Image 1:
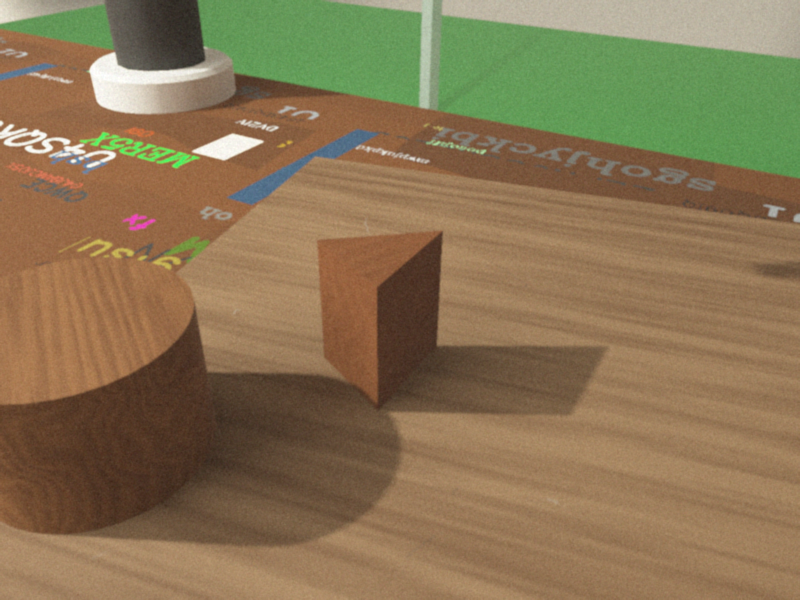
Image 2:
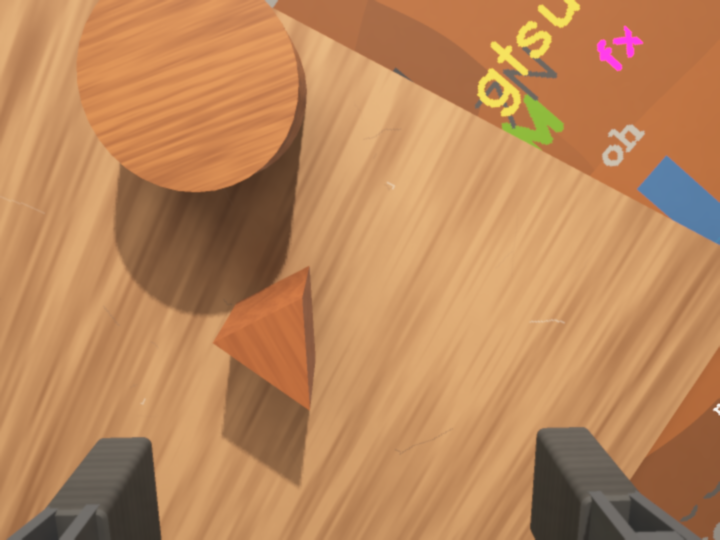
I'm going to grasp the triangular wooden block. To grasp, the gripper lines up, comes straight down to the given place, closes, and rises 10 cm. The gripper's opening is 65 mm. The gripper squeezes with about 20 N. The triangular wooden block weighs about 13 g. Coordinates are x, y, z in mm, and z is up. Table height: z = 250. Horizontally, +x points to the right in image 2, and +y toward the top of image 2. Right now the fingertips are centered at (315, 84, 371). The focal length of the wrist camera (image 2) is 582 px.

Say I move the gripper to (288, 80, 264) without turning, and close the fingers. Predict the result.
It's held firmly, and lifts cleanly.

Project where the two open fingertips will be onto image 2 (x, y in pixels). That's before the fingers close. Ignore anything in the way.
(174, 317) and (359, 313)

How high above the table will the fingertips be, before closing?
14 mm

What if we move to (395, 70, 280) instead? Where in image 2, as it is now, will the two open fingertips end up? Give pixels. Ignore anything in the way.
(488, 356) and (680, 352)

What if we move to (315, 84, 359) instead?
(175, 454) and (513, 446)

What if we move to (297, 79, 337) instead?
(125, 420) and (408, 413)

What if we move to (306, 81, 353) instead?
(139, 446) and (458, 439)
